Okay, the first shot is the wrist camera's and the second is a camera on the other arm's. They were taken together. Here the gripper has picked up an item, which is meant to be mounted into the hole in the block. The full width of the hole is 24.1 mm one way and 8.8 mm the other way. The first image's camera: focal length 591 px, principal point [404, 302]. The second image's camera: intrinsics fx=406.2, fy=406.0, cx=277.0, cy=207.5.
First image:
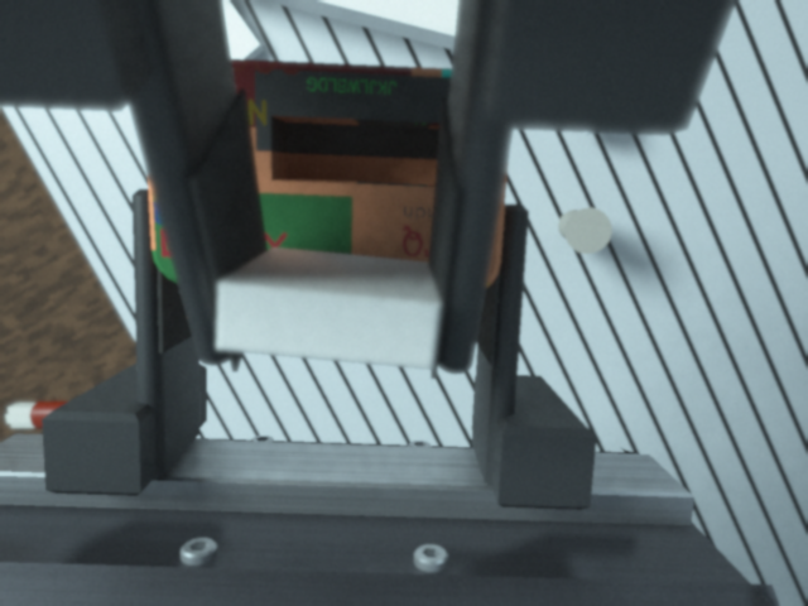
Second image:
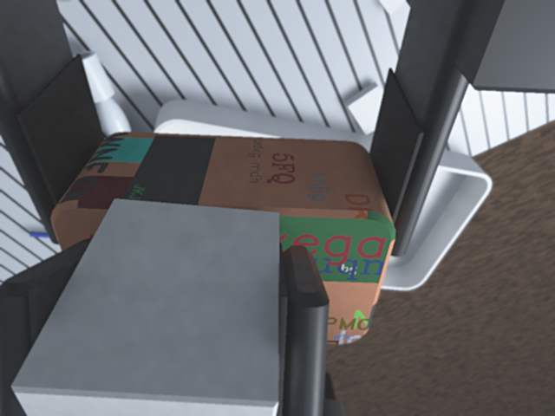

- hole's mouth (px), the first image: [356, 151]
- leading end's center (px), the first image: [349, 278]
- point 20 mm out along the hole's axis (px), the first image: [344, 147]
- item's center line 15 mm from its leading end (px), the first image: [339, 301]
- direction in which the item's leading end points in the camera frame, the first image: [-0.01, -0.22, 0.97]
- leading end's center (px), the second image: [198, 223]
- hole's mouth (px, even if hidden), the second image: [203, 301]
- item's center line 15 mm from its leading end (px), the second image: [177, 308]
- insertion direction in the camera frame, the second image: [0.01, -0.61, 0.79]
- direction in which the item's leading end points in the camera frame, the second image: [0.01, -0.61, 0.79]
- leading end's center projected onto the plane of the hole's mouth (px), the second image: [199, 220]
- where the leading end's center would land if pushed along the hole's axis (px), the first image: [349, 277]
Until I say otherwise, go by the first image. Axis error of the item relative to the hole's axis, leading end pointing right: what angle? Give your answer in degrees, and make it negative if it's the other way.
0
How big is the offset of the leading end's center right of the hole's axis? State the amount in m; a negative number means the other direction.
-0.001
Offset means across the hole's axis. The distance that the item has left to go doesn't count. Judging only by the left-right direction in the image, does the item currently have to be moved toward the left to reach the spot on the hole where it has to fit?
No
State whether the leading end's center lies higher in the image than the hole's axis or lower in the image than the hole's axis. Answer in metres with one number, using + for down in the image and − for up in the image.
0.018
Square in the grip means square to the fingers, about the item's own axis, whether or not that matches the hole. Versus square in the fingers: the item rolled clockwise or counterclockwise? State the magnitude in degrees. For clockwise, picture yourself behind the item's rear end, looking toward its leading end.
3° clockwise
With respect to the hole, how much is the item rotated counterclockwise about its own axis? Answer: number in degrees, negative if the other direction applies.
-3
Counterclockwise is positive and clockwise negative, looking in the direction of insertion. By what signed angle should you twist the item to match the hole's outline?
+3°
